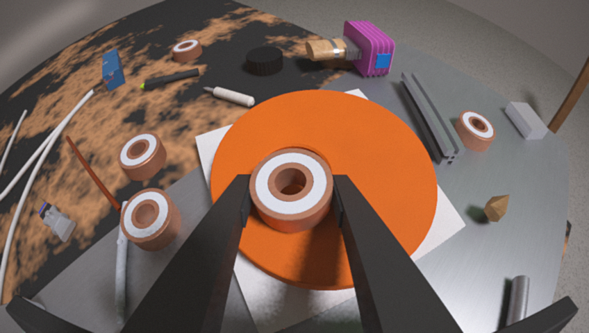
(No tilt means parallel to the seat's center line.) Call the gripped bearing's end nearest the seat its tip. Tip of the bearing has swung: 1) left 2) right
2
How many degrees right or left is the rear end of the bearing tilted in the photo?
5° left.
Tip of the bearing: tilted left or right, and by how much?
Right by 5°
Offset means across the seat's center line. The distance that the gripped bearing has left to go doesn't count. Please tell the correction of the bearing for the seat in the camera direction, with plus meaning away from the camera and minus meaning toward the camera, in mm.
+14.7 mm
